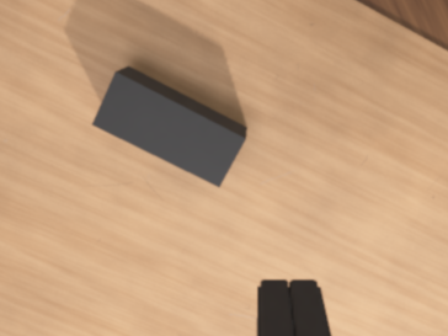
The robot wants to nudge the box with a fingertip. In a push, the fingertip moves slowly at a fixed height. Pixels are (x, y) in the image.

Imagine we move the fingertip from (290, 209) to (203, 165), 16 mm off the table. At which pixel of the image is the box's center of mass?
(173, 126)

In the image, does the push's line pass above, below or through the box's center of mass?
Below it

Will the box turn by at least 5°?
Yes.
